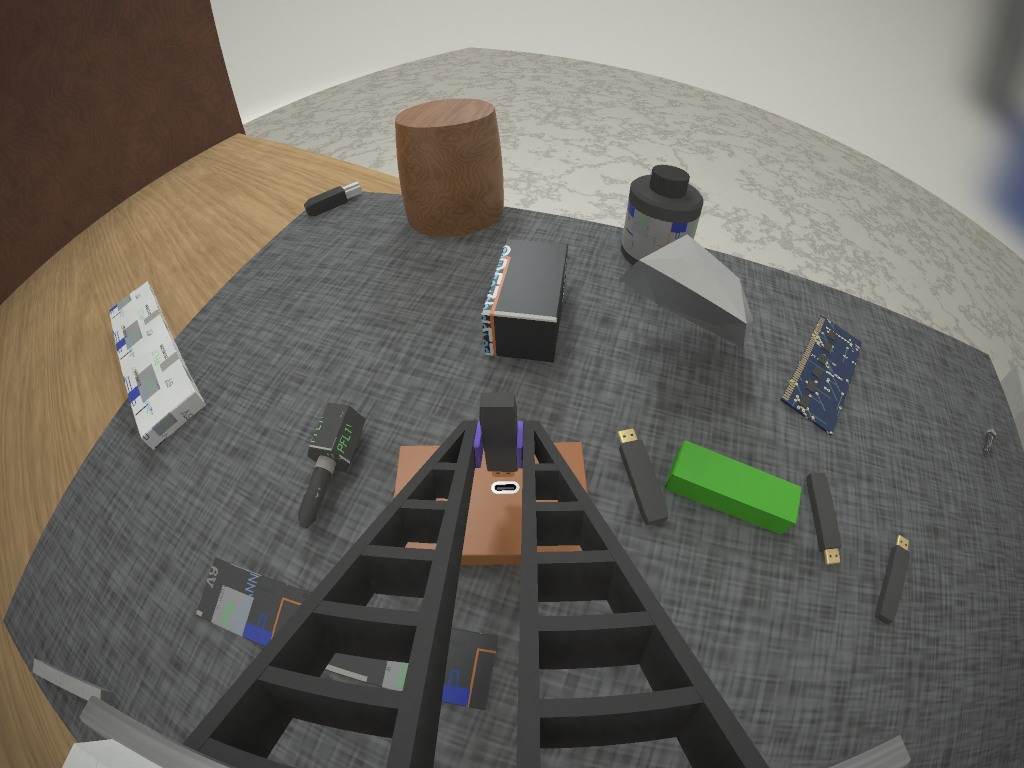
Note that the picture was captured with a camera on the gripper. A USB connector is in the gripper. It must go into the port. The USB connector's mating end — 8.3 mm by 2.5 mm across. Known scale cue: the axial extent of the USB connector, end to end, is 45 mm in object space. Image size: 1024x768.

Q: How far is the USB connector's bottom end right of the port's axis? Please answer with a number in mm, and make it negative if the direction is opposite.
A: -0.2

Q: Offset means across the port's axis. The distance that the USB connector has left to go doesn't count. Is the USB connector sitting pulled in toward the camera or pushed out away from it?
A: Pulled in toward the camera, 2.2 mm.

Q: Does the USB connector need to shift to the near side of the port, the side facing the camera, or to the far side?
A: far

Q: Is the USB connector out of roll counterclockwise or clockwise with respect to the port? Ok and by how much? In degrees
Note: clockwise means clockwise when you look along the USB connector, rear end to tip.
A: 2 degrees clockwise

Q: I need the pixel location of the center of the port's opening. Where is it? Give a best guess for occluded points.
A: (505, 487)

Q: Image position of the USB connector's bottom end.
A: (503, 474)

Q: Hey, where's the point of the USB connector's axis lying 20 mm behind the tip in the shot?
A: (501, 446)

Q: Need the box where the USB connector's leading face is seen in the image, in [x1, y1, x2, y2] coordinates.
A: [492, 470, 515, 477]

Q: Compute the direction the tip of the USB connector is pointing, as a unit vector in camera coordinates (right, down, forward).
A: [0.02, 0.62, 0.79]

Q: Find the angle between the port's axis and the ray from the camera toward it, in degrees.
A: 25

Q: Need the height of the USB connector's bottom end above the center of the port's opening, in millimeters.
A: 16.3

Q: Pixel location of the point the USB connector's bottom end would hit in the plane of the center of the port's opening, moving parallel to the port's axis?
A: (505, 492)

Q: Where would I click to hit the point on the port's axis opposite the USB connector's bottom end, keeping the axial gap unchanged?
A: (503, 468)
